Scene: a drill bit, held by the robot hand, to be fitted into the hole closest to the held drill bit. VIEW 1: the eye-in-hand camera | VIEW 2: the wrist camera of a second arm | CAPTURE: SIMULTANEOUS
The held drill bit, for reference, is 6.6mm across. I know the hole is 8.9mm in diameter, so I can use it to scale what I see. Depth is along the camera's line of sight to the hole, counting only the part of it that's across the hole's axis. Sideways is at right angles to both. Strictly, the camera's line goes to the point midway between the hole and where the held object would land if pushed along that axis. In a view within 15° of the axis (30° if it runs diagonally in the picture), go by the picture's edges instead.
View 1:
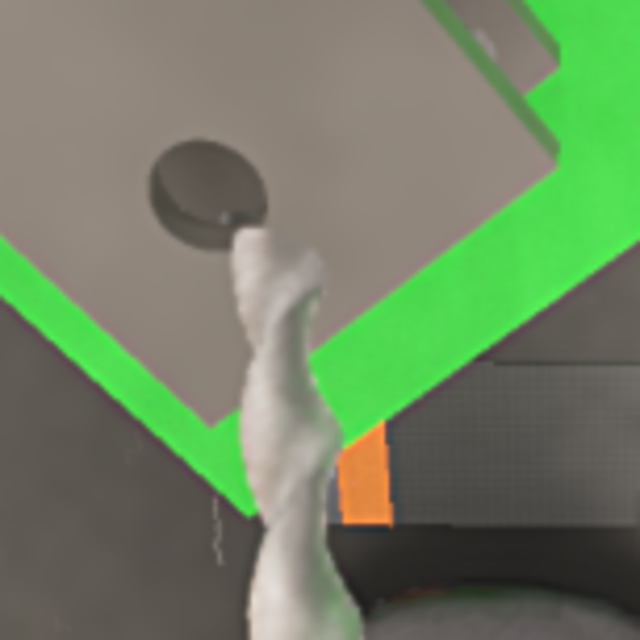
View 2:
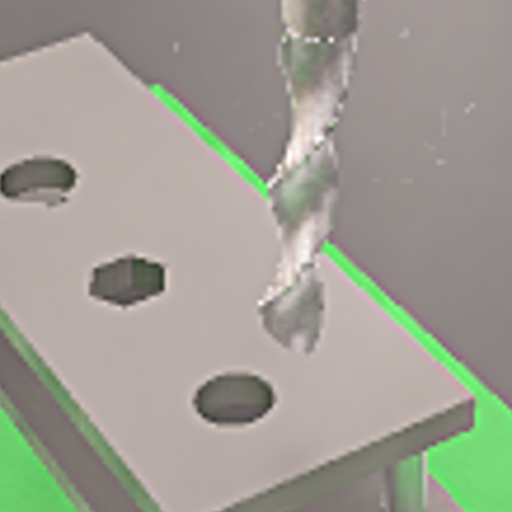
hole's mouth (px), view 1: (207, 197)
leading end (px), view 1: (279, 252)
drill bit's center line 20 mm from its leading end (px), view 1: (293, 445)
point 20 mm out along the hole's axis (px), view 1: (163, 333)
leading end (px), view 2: (288, 334)
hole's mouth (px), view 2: (234, 399)
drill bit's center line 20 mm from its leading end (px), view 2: (302, 195)
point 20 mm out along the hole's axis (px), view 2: (218, 247)
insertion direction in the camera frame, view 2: [0.06, 0.69, 0.73]
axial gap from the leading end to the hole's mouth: 9.0 mm
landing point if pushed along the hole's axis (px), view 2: (292, 400)
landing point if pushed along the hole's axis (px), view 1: (294, 194)

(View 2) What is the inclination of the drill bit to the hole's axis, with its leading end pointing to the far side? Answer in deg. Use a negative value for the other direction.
11

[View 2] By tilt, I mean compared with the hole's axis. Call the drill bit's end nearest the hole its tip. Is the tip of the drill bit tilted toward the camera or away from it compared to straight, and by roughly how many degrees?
Away from the camera, 11°

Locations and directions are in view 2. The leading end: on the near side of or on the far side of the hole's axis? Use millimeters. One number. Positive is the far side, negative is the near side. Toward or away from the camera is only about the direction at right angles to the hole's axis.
-1.0

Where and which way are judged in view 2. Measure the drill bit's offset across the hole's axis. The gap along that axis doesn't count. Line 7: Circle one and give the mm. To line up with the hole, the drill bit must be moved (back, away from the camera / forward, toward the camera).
Back, away from the camera, 1.0 mm

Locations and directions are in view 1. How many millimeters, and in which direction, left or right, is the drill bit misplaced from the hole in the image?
5.9 mm, right

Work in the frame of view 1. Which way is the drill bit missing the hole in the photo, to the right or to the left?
It's missing it to the right.
